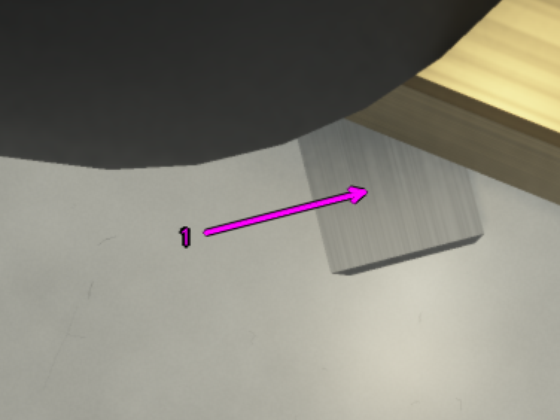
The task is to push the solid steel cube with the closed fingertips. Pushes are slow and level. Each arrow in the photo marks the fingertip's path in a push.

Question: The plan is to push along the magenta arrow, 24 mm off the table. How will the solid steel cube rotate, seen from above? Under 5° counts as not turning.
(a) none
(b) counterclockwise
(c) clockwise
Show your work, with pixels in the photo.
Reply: The push goes from [206, 232] to [363, 192].
In the photo, it goes mostly right.
The center of mass is at [392, 188].
The push's line passes through the center of mass.
Pushing right, through the center of mass, slides it with almost no turn.
Answer: a
